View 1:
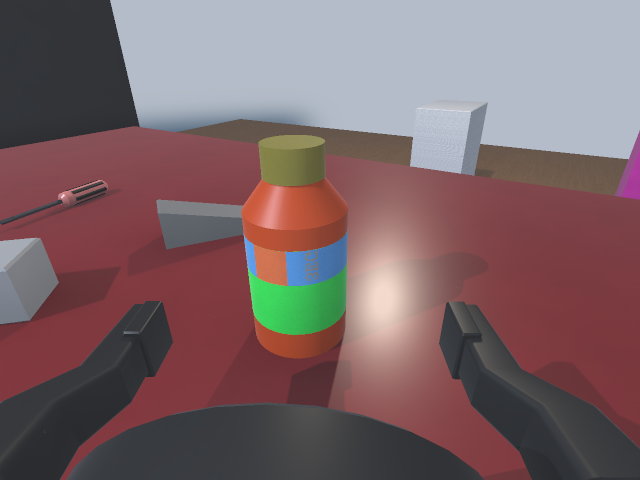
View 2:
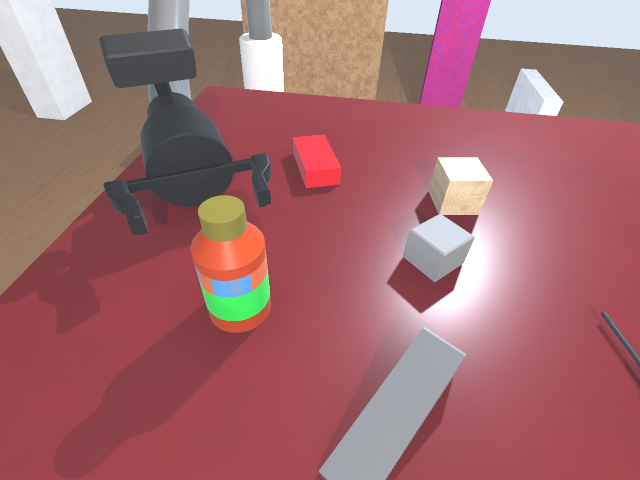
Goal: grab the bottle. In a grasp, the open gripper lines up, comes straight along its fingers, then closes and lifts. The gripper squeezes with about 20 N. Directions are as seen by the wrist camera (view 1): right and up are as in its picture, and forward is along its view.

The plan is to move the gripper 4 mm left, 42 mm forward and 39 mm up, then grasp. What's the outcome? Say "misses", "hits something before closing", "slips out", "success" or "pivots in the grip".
success

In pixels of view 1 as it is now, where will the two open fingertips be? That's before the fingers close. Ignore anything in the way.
(198, 212) and (400, 212)

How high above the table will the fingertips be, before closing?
69 mm

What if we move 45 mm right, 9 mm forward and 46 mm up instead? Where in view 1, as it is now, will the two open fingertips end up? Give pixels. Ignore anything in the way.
(304, 186) and (561, 185)
